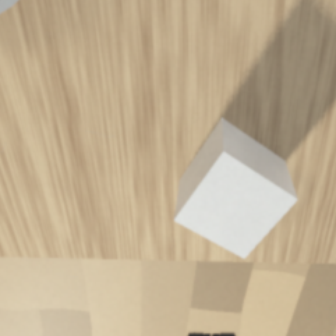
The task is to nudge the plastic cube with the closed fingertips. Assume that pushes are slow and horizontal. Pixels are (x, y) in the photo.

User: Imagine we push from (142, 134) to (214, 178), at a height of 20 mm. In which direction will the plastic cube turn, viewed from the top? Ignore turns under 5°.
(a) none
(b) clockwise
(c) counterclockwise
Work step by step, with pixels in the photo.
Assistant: In the photo, it goes mostly right.
The center of mass is at (233, 188).
The push's line passes through the center of mass.
Pushing right, through the center of mass, slides it with almost no turn.
Answer: a
